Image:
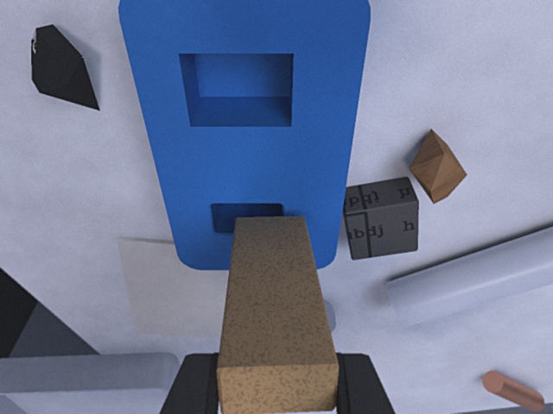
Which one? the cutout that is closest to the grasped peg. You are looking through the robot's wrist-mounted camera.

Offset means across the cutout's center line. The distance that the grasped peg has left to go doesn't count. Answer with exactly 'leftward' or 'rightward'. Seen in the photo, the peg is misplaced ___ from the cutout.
rightward
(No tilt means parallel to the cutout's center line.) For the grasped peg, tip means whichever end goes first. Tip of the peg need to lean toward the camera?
Yes
